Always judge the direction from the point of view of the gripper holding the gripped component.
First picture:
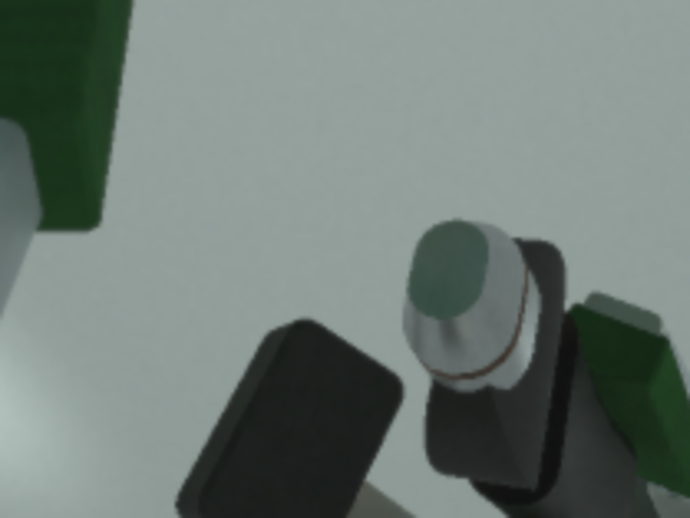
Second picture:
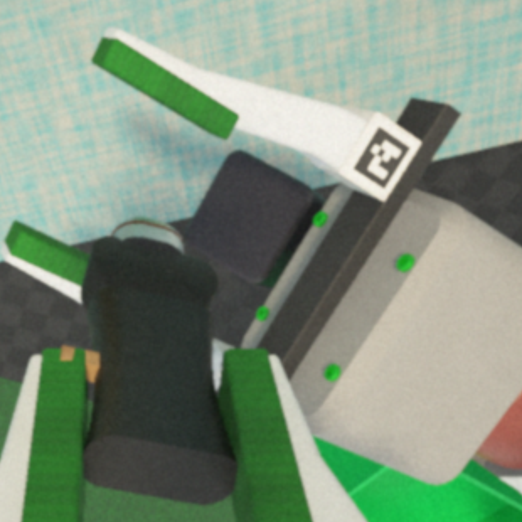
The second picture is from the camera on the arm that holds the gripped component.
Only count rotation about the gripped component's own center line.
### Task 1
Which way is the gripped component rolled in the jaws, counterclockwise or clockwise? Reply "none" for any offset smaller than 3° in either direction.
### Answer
clockwise

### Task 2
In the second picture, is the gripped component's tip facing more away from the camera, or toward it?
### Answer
away

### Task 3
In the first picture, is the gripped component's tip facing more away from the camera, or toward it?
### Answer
toward
